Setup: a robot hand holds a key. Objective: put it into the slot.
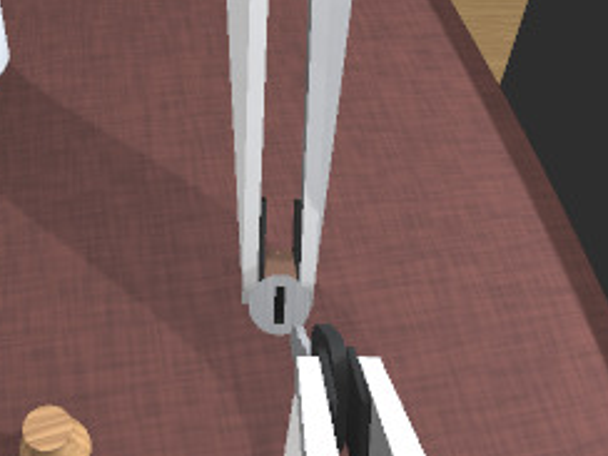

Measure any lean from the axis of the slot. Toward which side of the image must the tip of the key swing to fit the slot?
Right
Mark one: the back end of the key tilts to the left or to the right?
right
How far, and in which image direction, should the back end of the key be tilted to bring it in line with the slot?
8° to the left
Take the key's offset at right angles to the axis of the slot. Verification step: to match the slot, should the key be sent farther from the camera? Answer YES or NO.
NO
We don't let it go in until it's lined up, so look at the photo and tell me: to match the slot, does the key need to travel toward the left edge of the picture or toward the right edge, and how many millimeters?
Toward the left edge, 3 mm
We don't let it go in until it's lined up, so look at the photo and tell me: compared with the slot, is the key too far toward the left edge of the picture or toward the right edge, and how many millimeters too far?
Toward the right edge, 3 mm
